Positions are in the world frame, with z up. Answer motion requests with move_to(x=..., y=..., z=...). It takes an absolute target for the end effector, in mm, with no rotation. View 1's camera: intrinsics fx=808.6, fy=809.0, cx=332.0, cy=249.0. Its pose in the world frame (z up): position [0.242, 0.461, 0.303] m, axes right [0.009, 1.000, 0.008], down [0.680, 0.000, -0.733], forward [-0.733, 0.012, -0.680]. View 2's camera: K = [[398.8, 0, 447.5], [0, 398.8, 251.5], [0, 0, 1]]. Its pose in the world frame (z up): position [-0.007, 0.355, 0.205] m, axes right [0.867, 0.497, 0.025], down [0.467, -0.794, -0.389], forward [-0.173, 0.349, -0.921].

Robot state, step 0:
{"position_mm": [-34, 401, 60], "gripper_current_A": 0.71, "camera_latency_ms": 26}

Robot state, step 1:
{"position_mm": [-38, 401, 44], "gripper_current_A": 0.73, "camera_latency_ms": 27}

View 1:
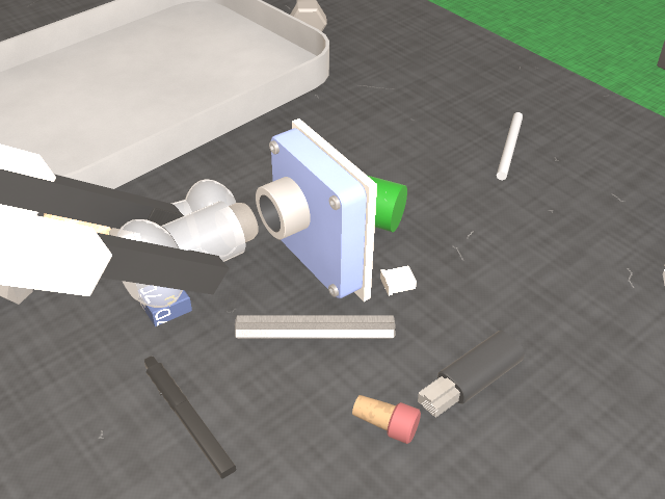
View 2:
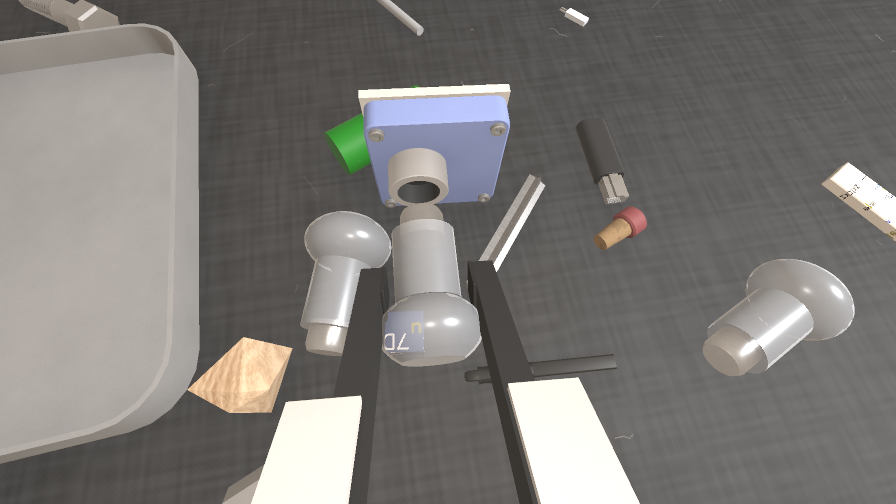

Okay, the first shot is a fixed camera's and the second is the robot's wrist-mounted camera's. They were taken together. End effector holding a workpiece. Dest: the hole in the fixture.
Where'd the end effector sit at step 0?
[-34, 401, 60]
